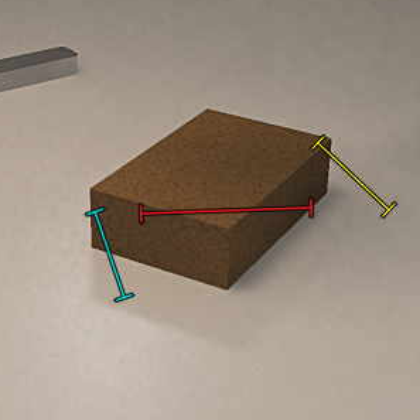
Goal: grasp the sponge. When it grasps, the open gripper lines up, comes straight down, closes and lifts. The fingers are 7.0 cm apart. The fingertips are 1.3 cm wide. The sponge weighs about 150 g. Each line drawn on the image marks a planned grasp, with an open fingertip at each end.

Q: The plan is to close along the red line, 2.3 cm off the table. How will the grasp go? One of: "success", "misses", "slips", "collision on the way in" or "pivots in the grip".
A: collision on the way in
